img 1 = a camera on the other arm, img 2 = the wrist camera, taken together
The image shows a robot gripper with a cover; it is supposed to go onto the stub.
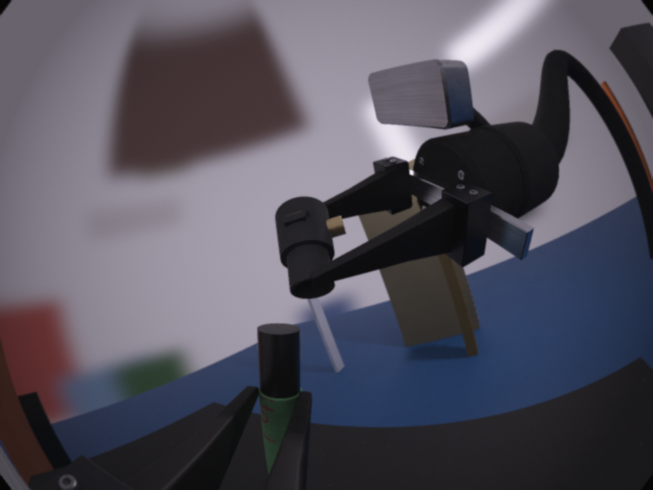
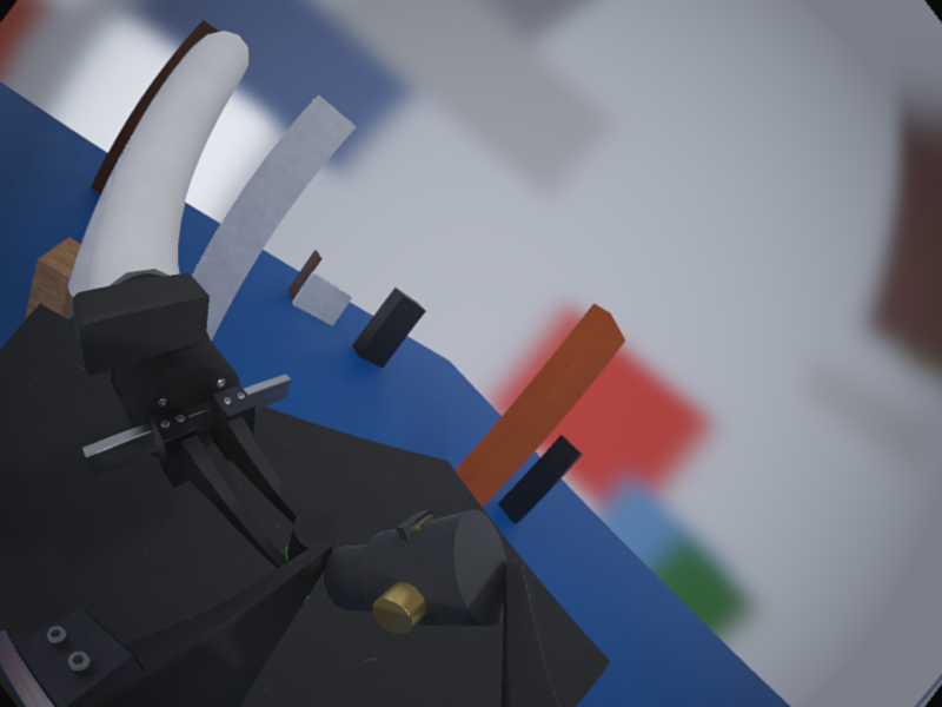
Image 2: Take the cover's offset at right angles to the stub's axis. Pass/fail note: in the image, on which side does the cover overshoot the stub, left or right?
Right
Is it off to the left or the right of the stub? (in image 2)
right
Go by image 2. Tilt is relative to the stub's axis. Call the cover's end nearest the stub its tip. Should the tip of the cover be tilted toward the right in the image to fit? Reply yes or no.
yes
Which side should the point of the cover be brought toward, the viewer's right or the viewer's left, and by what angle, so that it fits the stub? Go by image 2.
The viewer's right, 34.1°
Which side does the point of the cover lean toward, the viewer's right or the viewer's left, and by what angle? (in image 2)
The viewer's left, 34.1°
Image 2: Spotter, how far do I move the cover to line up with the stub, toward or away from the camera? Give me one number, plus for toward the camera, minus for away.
-16 mm
